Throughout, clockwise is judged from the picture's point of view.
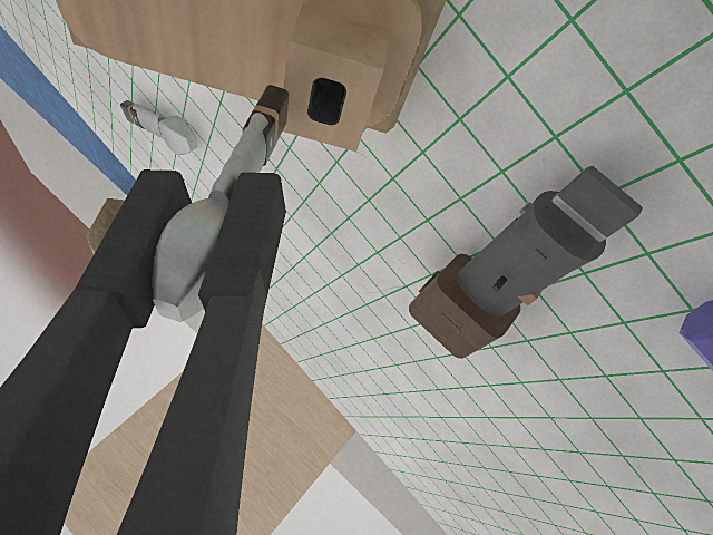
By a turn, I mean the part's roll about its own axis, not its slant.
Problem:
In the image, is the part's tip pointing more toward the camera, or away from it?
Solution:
away
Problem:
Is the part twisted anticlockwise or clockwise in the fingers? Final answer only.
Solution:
clockwise
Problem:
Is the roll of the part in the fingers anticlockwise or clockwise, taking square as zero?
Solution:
clockwise
